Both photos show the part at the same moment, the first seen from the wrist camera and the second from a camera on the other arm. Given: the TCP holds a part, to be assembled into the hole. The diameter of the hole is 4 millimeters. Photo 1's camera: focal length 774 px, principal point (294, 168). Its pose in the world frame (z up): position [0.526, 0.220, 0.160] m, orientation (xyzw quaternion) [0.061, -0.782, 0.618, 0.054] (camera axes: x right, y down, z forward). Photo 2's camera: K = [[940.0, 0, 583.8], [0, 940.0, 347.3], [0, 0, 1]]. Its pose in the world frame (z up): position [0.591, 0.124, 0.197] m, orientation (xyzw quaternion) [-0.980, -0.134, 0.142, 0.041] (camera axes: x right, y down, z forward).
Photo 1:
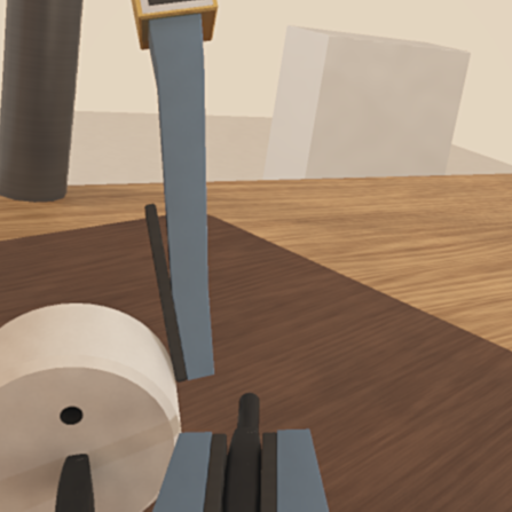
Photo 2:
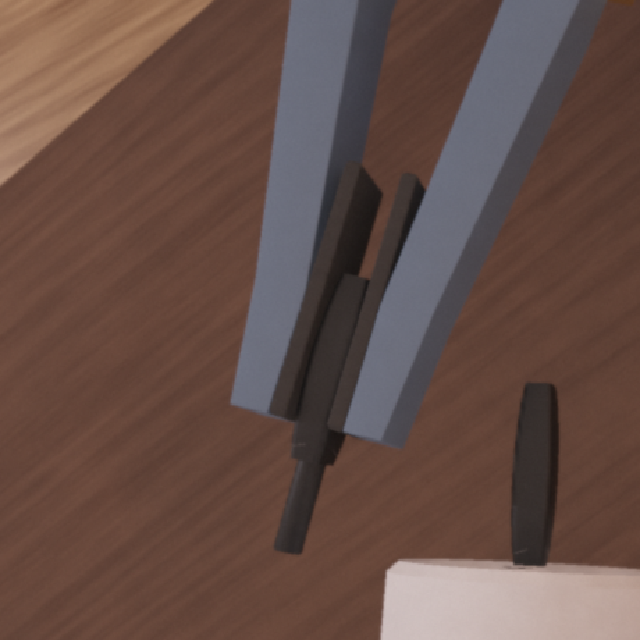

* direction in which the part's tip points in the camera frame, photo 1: [-0.02, -0.31, 0.95]
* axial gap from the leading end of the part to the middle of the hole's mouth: 0.5 mm
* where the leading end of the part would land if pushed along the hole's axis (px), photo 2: (286, 554)
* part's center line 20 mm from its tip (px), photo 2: (328, 404)
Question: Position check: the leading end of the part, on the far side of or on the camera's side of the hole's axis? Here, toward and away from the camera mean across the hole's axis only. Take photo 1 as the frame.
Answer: far side
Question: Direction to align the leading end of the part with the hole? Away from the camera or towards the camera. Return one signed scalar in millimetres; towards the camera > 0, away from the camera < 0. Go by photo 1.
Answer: 1.9
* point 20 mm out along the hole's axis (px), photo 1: (64, 501)
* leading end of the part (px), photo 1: (249, 401)
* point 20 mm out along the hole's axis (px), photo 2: (527, 412)
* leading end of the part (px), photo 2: (287, 551)
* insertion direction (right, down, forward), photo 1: [-0.21, -0.35, 0.91]
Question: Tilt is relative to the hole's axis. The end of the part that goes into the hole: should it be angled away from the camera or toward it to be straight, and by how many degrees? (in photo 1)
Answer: Toward the camera, 3°
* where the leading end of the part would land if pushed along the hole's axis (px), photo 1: (249, 399)
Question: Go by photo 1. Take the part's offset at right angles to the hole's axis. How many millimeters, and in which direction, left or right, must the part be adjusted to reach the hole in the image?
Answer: 31.1 mm, left
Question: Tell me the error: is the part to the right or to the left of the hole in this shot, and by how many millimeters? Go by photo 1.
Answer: To the right, 31.1 millimeters
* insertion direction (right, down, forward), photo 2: [-0.05, 0.98, -0.20]
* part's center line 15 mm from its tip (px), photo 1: (246, 455)
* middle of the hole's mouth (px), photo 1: (71, 415)
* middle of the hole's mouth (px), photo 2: (518, 568)
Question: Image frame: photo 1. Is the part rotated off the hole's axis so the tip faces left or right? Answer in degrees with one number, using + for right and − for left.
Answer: 11
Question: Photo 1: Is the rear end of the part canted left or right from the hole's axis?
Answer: left
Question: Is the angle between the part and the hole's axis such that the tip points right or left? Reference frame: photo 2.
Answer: left
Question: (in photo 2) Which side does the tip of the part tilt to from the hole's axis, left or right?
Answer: left
